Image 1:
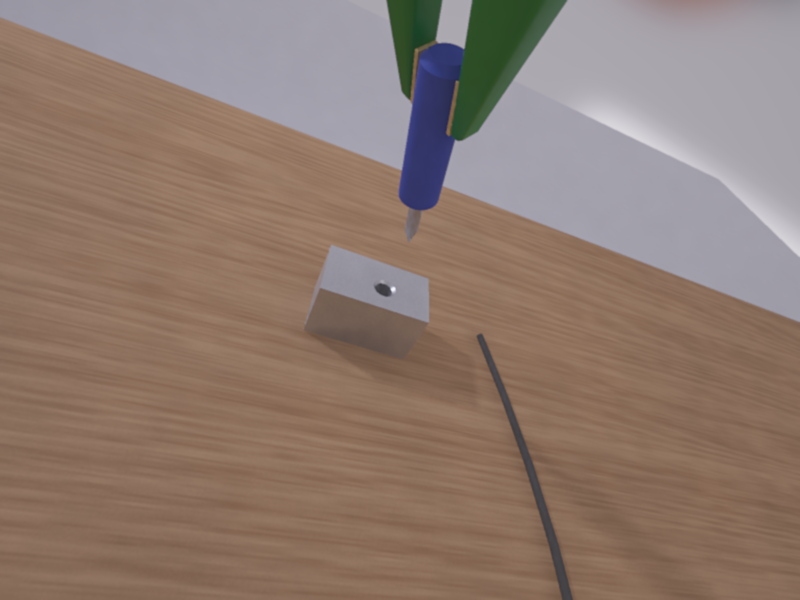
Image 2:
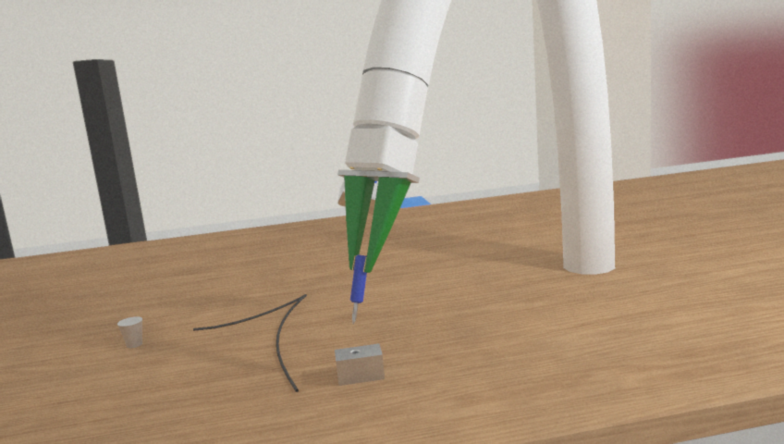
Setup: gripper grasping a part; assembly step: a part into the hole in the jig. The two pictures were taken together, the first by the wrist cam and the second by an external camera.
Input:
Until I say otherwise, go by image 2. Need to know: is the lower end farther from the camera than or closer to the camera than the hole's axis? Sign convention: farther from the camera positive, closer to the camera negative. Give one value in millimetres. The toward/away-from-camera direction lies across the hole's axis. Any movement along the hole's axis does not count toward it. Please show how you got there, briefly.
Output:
Image 2: lower end at [353, 324], hole at [355, 351]
Image 1: lower end at [408, 241], hole at [384, 288]
Let g be the gap along the axis, d the offset away from image 2's camera, and s the offset to the right in image 2
s ≈ 1.0 mm
In image 2 it looks 25.7 mm out along the axis: 0.91 g + 0.41 d = 25.7
In image 1 it looks 18.9 mm out along the axis: 0.76 g - 0.63 d - 0.15 s = 18.9
Solving: g = 27.1 mm, d = 2.5 mm
Answer: 2.5
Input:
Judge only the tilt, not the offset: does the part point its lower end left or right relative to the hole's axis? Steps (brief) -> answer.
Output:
Lower end at [353, 324]
50 mm back along its center line: [360, 273]
If it were straight, that would be at [347, 275]
The difference has a component of 12.6 px right
At about 1.04 px/mm, that's 12.6 / 1.04 = 12.1 mm
Its rear end leans asin(12.1 / 50) = 14° that way, so its lower end points left
Answer: Left
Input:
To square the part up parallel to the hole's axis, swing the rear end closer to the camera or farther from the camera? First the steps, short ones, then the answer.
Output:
If it were straight, the part would be seen about 68° from end-on
It's seen about 84° from end-on
Its rear end leans 84 - 68 = 16° farther from the camera, so its lower end points closer to the camera
Answer: Closer
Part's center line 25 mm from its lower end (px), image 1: [419, 190]
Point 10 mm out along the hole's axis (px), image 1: [393, 270]
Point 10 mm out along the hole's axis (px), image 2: [354, 342]
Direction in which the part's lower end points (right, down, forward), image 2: [-0.13, 0.99, -0.05]
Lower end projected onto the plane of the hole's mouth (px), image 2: [356, 350]
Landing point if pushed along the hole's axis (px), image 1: [381, 291]
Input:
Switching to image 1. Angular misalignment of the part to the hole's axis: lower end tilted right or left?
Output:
Right
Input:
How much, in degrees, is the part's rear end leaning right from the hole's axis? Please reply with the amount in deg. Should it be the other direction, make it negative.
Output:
-10
